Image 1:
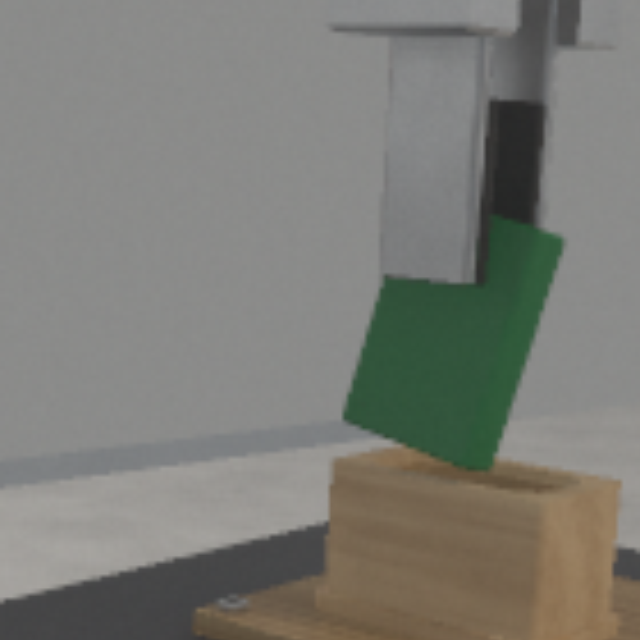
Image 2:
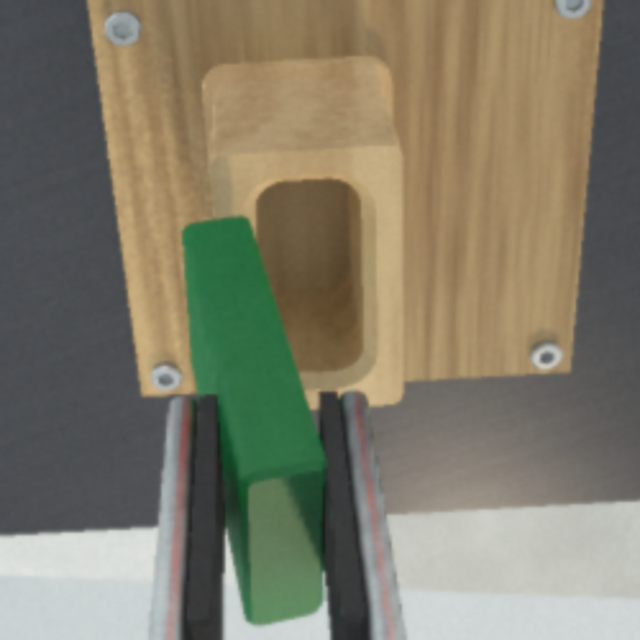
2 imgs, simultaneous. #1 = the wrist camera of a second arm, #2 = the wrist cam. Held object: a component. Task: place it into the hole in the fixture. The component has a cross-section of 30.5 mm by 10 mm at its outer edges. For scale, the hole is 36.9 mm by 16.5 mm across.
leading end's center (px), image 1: (414, 446)
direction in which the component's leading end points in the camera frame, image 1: [-0.29, 0.93, 0.22]
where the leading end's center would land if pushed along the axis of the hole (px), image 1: (412, 476)
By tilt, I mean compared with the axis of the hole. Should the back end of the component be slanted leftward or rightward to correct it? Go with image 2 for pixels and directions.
It should be slanted leftward.
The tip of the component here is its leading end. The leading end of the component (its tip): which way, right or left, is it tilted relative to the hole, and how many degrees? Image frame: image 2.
Left, 11.0°
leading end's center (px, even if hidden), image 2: (218, 292)
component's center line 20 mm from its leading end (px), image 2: (245, 396)
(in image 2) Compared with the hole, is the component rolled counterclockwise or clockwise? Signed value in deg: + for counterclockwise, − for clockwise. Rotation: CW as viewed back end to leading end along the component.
-1.5
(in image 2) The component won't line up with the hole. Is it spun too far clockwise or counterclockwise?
It's spun 1.5° too far clockwise.
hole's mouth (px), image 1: (474, 470)
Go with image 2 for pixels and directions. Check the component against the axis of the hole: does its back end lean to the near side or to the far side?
far side
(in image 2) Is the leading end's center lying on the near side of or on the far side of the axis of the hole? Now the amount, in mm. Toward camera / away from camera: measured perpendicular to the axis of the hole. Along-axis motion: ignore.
near side, 3.9 mm
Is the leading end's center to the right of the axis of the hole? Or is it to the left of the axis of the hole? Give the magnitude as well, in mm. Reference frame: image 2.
left, 14.4 mm
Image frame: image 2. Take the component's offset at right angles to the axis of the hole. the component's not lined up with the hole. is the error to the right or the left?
to the left
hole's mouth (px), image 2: (311, 287)
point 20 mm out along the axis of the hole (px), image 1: (481, 365)
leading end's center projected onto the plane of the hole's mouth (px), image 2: (219, 270)
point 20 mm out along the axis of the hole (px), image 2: (320, 372)
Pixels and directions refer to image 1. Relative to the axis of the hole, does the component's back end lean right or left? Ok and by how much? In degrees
right, 13.9°
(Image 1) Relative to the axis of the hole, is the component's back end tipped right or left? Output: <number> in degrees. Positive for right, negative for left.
13.9
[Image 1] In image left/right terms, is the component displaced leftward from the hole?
Yes
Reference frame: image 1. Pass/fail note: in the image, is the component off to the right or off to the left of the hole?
Off to the left
